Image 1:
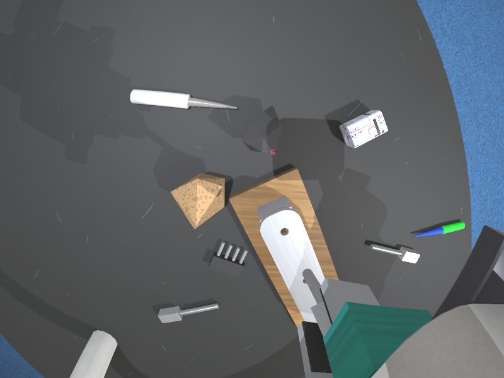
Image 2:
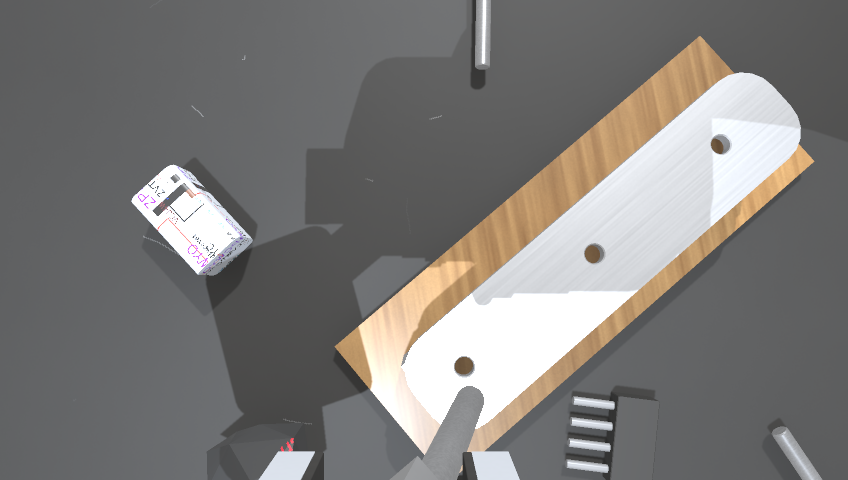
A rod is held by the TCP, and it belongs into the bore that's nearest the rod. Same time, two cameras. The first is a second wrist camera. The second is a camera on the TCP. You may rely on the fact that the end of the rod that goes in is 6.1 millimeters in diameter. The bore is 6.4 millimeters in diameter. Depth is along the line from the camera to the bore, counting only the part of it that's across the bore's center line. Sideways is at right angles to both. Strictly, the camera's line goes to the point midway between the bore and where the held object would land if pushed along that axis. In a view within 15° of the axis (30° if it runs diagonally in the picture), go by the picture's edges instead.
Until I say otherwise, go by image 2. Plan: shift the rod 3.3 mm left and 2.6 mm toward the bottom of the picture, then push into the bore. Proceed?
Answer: Not yet. That move goes the wrong way. Tilt the rod's rear end 13° right and 7° toward the top of the picture, pivoting on its tip. Move the rod 3.3 mm right and 2.6 mm toward the bottom of the picture. Then slide it straight in.
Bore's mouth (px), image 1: x=284, y=231
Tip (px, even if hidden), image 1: x=307, y=273
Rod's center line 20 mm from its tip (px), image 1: x=314, y=286
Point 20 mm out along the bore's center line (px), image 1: x=289, y=243
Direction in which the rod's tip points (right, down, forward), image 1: [0.01, -0.03, 1.00]
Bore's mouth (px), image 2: x=464, y=366
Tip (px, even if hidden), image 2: x=470, y=399
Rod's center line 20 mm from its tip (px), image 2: x=454, y=435
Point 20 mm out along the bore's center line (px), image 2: x=469, y=377
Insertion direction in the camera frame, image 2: [0.00, 0.07, 1.00]
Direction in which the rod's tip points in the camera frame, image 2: [0.23, -0.05, 0.97]
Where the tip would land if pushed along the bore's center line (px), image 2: x=454, y=358
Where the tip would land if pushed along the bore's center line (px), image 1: x=288, y=229

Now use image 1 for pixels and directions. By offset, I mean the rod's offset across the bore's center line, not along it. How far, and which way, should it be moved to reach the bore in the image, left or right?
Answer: 4.0 mm left

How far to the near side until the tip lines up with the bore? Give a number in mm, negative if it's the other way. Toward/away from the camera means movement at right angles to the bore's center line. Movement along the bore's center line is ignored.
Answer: -1.0

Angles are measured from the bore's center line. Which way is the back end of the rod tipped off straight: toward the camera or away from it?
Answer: The back end is tipped toward the camera.
